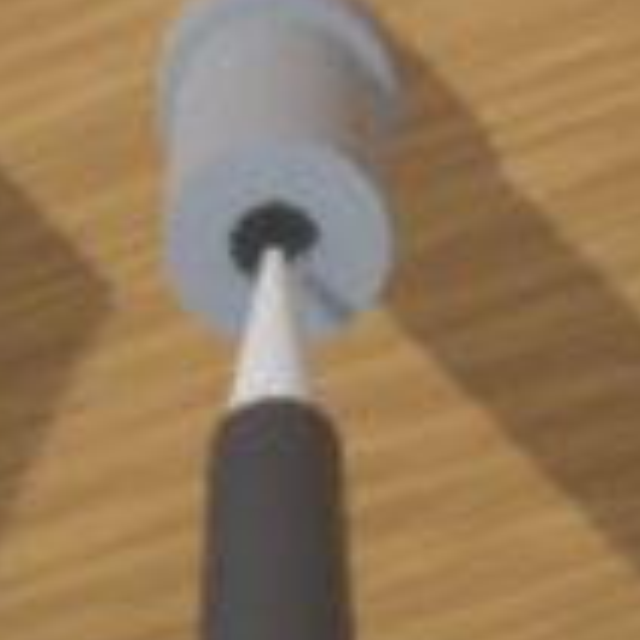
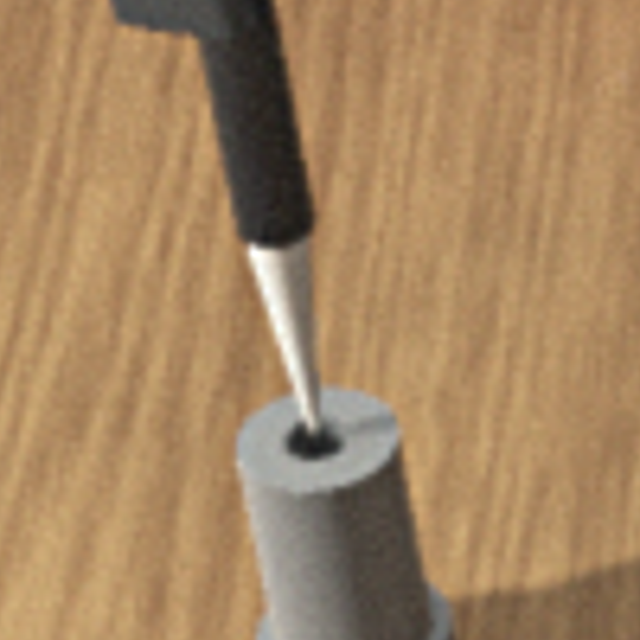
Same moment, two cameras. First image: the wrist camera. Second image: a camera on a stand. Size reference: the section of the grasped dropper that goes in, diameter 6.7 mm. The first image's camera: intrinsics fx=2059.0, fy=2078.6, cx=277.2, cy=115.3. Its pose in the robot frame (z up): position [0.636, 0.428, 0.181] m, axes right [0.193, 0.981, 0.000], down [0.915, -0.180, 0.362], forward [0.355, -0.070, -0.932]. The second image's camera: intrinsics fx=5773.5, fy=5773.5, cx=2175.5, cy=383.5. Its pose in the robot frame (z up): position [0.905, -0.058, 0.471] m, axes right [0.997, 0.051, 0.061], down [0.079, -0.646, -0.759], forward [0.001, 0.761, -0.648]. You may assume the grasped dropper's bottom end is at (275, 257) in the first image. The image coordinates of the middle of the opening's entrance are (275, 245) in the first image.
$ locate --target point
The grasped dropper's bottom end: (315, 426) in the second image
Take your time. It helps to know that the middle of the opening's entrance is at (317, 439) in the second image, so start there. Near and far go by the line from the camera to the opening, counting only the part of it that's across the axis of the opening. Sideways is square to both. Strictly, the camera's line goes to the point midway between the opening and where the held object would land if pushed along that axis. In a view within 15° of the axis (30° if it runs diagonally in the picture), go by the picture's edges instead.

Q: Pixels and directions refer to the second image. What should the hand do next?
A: It's lined up and straight, so guide it straight in.
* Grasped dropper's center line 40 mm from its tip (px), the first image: (276, 557)
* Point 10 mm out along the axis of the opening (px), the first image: (275, 304)
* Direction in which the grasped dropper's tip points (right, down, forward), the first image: [0.00, -0.36, 0.93]
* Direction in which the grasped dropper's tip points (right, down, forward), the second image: [-0.06, 0.76, 0.65]
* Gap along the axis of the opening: 1.9 mm
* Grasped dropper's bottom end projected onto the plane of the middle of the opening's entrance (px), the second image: (318, 439)
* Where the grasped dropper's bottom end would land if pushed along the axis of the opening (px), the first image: (275, 246)
